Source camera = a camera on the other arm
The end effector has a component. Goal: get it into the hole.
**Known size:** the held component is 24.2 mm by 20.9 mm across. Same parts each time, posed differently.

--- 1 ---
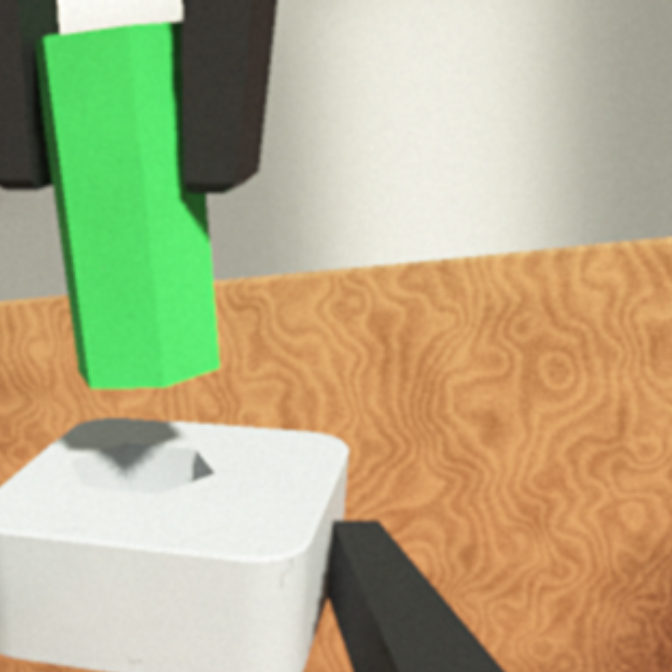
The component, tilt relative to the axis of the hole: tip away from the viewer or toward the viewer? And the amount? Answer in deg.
1° toward

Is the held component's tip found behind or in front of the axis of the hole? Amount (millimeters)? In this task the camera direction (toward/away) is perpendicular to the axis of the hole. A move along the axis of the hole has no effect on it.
3.8 mm behind

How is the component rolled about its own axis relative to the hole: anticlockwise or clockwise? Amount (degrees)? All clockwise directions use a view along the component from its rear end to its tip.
0°

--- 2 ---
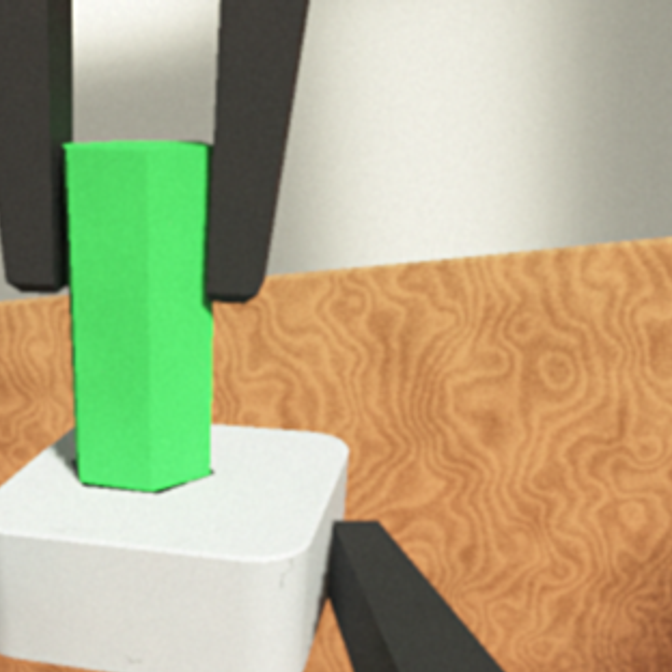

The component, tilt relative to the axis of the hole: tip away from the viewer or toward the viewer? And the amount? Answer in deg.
1° toward

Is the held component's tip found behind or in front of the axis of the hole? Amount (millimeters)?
0.3 mm in front

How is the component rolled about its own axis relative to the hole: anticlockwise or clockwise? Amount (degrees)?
5° clockwise

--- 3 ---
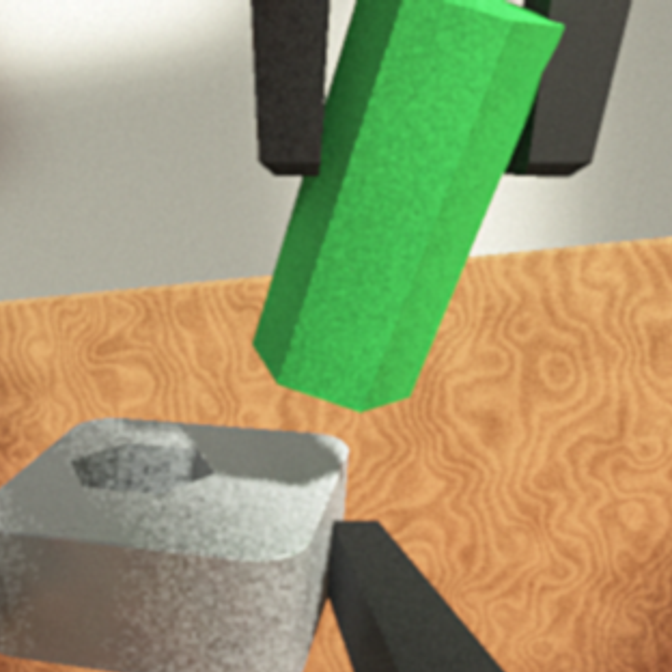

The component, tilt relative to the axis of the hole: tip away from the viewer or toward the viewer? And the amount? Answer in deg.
10° away

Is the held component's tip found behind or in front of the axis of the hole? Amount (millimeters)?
11.3 mm in front

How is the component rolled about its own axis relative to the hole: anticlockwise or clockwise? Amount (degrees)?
1° anticlockwise

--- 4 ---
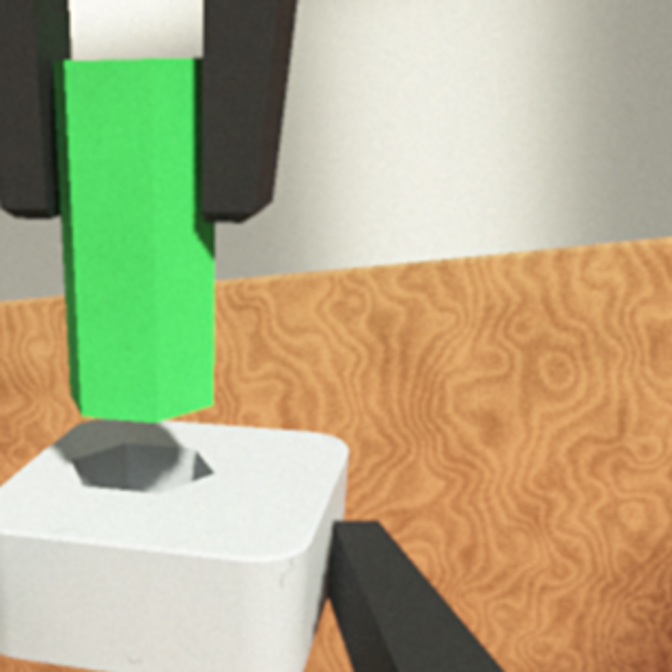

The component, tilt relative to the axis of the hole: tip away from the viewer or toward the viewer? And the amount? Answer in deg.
0°

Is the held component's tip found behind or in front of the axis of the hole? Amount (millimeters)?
0.0 mm

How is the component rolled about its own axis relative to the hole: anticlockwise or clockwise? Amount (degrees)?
0°

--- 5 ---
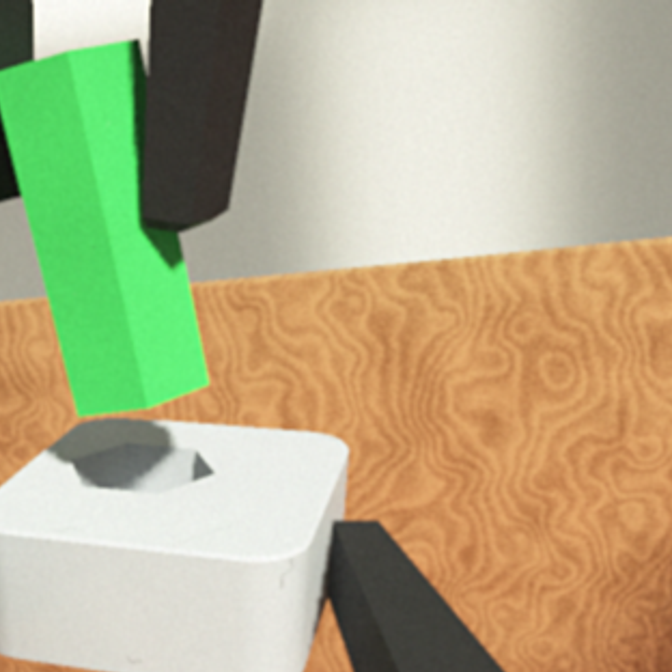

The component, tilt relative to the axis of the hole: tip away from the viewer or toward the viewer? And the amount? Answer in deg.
5° toward

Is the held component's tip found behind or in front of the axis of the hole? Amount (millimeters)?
0.2 mm in front

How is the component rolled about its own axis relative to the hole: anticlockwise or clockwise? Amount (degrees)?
6° clockwise

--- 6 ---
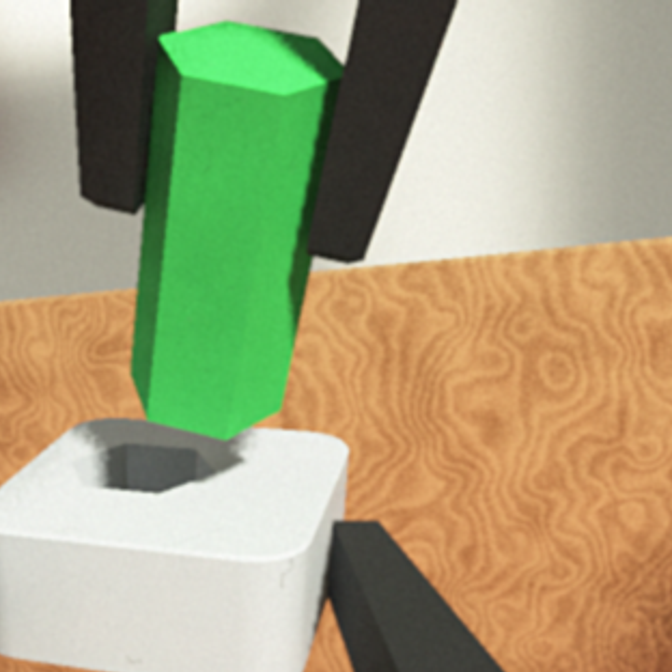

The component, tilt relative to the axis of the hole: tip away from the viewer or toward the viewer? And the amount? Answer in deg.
19° away

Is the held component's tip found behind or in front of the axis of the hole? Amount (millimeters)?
6.0 mm in front

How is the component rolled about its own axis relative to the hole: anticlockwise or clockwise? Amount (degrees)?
1° anticlockwise

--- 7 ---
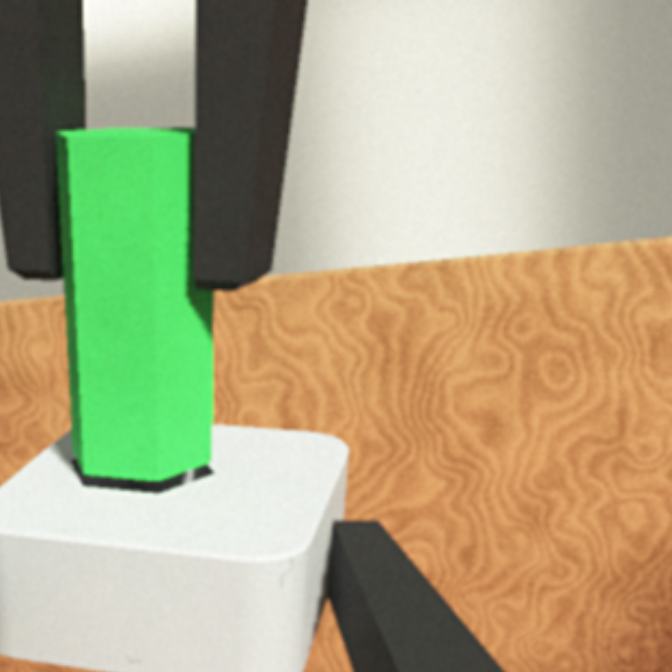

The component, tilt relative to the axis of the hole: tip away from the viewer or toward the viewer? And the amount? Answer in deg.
0°

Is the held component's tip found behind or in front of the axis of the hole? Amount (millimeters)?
0.1 mm in front

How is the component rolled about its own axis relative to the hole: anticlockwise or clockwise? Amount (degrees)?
0°

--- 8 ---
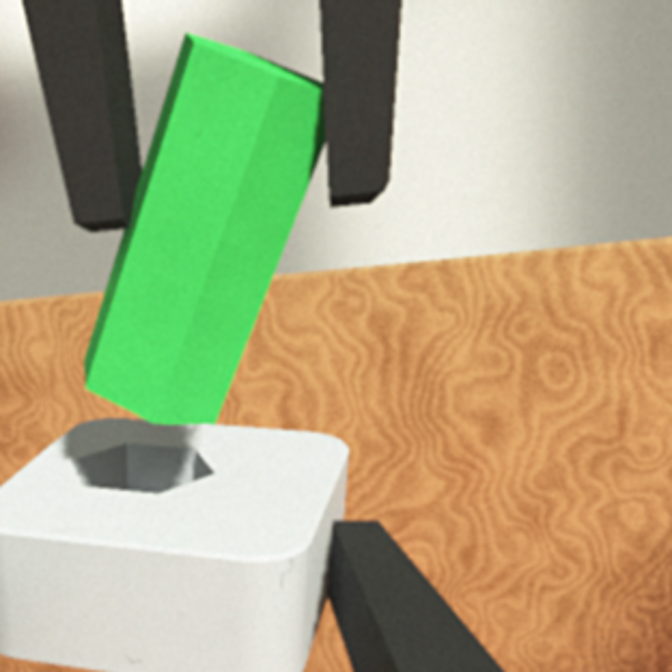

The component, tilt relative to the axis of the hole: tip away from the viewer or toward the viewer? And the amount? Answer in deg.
6° away

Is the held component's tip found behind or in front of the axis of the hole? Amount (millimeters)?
2.3 mm in front

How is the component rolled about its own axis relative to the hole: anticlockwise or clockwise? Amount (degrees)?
8° clockwise
